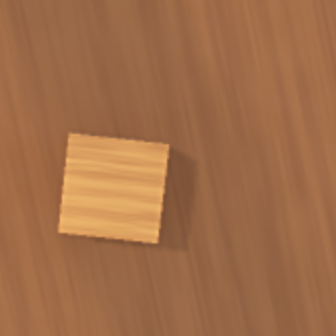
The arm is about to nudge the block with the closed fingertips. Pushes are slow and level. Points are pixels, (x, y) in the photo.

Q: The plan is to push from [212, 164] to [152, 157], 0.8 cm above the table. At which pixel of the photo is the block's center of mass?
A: [112, 185]

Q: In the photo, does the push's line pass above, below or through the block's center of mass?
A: Above it

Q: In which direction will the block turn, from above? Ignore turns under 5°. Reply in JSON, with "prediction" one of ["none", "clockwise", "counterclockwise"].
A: {"prediction": "counterclockwise"}
